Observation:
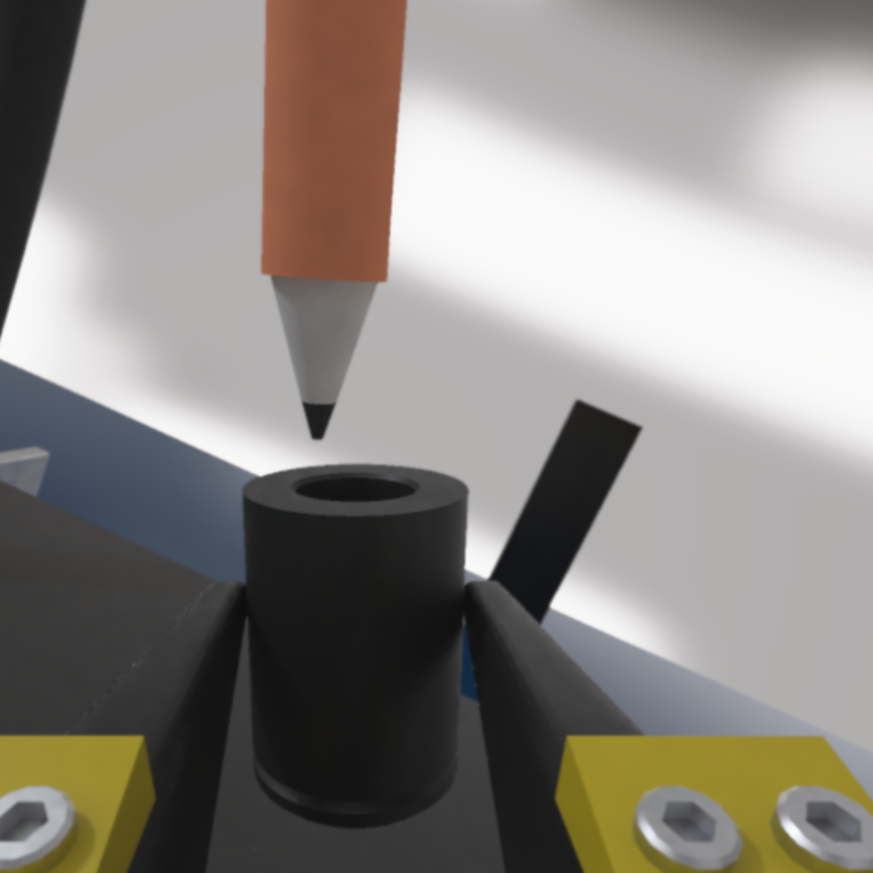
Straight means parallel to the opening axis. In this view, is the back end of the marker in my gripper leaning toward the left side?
No
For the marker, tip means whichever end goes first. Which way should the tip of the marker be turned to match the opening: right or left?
Right
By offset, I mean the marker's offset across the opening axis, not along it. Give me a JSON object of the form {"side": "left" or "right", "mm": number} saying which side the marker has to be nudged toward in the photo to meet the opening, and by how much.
{"side": "right", "mm": 4.5}
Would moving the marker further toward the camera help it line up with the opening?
No
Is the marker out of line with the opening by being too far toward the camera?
Yes
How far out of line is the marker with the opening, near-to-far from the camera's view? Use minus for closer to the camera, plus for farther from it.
-3.0 mm
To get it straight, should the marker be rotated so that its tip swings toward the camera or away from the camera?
Toward the camera
